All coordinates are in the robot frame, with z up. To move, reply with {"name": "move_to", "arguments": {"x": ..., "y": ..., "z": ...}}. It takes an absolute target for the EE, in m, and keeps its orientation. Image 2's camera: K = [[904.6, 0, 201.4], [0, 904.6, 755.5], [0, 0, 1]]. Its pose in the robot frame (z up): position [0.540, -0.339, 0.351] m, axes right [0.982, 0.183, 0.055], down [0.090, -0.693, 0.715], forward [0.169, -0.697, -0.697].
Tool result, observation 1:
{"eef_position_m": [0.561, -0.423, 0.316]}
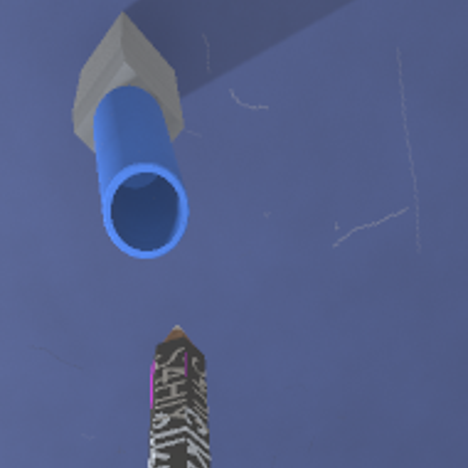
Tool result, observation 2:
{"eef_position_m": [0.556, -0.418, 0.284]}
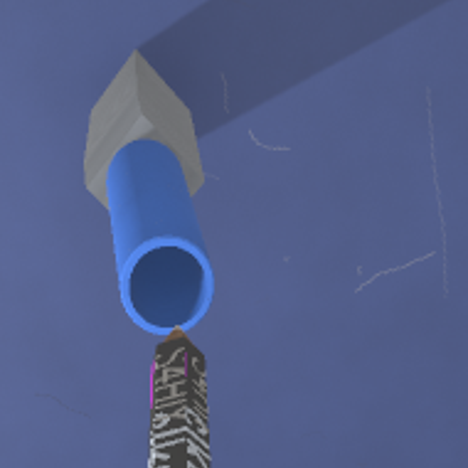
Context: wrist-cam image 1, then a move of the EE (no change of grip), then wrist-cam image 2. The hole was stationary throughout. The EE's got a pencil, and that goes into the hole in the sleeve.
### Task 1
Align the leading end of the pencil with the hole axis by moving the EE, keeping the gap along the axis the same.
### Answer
{"name": "move_to", "arguments": {"x": 0.555, "y": -0.415, "z": 0.284}}
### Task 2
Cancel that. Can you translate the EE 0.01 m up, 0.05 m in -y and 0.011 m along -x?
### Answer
{"name": "move_to", "arguments": {"x": 0.545, "y": -0.468, "z": 0.294}}
